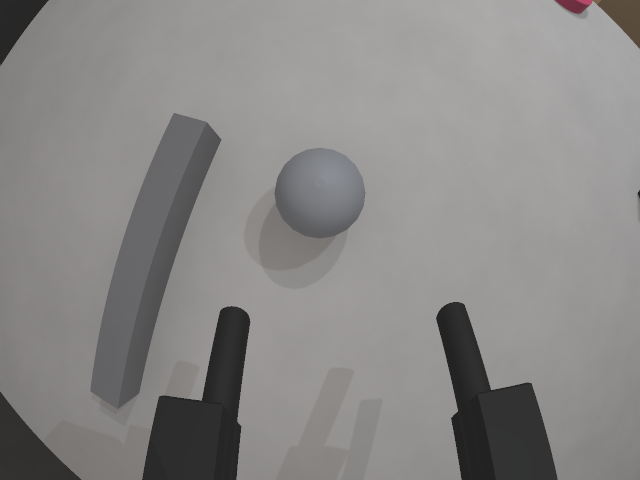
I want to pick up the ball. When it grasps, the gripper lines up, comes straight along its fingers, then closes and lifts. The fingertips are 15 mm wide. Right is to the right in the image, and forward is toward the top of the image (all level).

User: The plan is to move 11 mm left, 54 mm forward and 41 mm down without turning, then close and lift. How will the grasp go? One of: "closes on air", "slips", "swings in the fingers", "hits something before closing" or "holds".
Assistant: holds
